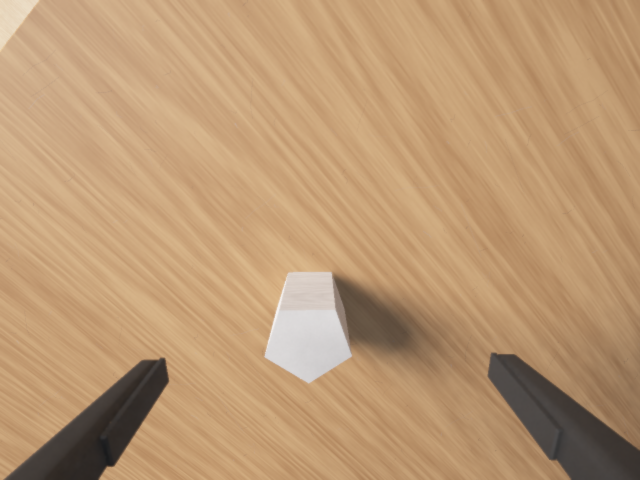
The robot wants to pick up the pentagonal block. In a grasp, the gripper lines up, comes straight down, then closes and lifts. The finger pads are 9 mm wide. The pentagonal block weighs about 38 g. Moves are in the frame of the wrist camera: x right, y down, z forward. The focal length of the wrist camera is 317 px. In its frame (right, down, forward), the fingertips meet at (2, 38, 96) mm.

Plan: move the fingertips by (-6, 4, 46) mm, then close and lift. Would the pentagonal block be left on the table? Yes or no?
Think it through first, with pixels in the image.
Open fingertips: (204, 336) and (420, 332)
Their height above the table: 39 mm
Way in: clear.
The fingers overlap it by 4 mm from their tips.
Width at the pads: 35 mm
Once gripped, the pads press on it about 20° from head-on.
Weight: about 38 g
Center of mass: (309, 318), 2 mm horizontally from the middle of where it's gripped
The pads can hold that.
Answer: No
